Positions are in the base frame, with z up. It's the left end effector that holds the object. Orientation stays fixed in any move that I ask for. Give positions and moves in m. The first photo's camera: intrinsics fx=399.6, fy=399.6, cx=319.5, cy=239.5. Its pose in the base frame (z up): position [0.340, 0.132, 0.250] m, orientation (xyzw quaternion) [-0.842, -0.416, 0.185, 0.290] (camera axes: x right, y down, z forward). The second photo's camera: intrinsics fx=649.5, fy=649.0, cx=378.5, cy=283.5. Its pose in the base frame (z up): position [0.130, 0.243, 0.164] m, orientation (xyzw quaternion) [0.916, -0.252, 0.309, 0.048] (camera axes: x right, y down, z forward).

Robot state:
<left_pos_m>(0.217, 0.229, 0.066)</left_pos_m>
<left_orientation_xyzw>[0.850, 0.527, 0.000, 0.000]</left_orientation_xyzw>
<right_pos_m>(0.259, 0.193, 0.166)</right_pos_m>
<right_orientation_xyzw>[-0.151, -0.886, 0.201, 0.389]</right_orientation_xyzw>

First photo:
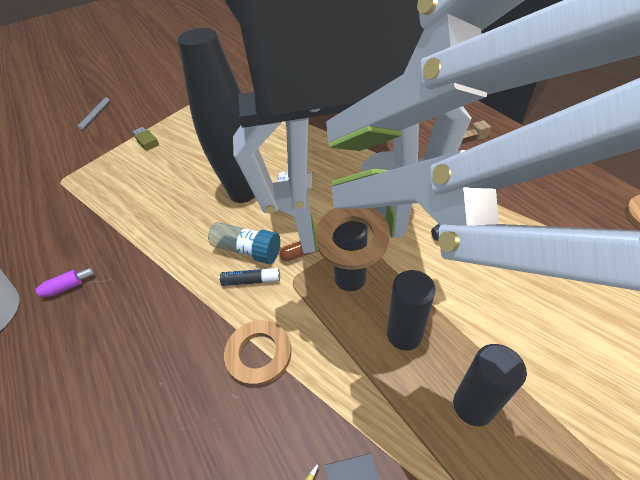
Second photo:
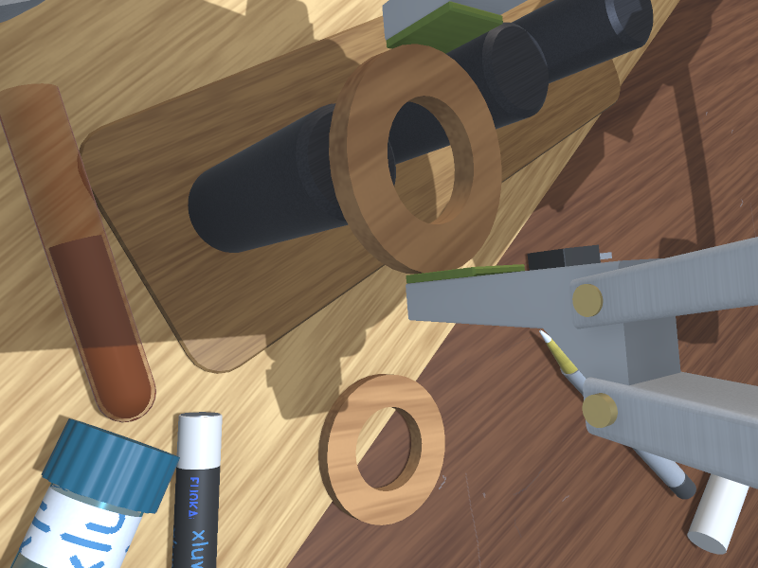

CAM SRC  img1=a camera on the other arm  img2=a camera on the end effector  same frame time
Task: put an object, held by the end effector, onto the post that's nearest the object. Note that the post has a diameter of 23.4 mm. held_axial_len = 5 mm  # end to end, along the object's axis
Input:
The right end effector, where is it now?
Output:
(0.259, 0.193, 0.166)
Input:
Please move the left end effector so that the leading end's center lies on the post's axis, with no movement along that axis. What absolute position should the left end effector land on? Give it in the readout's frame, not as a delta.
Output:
(0.206, 0.235, 0.066)
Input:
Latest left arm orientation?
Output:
[0.850, 0.527, 0.000, 0.000]
